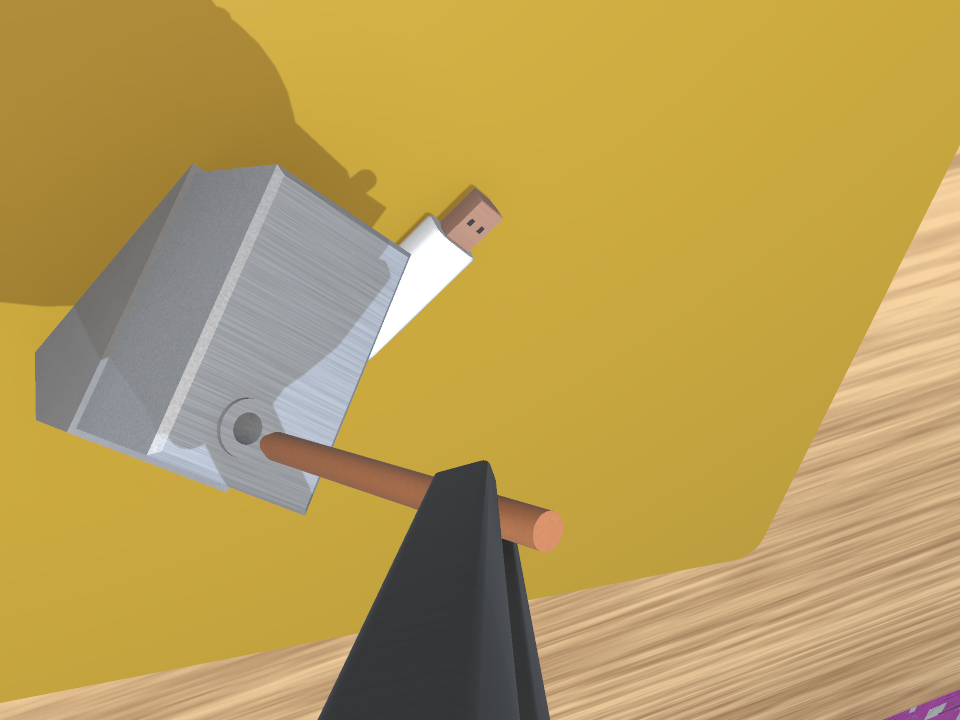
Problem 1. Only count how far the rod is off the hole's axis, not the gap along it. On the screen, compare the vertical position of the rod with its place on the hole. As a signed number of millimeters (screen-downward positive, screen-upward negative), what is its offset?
+1.6 mm

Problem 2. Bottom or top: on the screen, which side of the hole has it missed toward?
bottom

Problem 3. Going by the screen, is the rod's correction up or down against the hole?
The correction is up on the screen.

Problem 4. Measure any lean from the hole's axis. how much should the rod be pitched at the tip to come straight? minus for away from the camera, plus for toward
+3°

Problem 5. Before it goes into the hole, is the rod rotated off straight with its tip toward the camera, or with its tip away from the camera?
It's rotated with its tip away from the camera.

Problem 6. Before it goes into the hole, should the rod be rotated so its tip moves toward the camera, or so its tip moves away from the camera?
It should be rotated so its tip moves toward the camera.

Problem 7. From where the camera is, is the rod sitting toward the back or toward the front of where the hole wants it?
front

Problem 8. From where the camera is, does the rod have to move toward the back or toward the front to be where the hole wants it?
back
